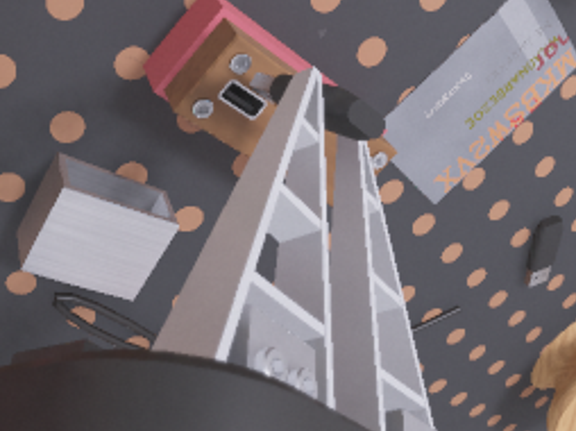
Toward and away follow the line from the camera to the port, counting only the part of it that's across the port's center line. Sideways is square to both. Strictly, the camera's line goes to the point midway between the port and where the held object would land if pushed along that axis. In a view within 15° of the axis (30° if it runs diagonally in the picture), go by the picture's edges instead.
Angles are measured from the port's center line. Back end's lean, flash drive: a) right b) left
a

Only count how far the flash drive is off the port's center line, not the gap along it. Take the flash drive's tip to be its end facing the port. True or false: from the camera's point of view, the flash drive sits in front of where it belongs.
True

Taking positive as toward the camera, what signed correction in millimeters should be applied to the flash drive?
-2.2 mm

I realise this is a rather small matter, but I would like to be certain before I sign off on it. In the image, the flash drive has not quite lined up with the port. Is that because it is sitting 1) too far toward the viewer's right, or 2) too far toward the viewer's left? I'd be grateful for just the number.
1

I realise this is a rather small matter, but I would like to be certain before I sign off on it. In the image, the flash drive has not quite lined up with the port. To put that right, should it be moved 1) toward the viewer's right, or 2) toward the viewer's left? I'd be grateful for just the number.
2

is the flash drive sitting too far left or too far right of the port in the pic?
too far right

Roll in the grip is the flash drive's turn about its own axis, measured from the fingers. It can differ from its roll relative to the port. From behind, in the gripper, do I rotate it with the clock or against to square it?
with

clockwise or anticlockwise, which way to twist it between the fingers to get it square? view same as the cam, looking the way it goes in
clockwise

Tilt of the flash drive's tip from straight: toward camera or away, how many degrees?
Away, 7°

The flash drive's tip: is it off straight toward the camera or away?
Away, by 7°.
